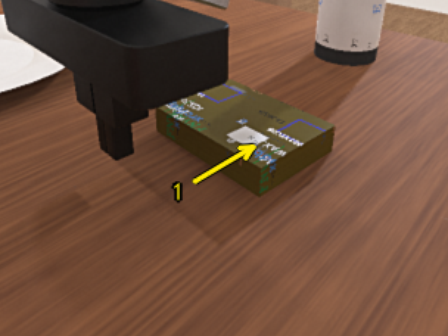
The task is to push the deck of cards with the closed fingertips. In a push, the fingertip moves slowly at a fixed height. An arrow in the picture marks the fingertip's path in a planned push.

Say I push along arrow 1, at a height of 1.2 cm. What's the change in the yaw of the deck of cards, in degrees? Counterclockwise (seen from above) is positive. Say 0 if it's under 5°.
13
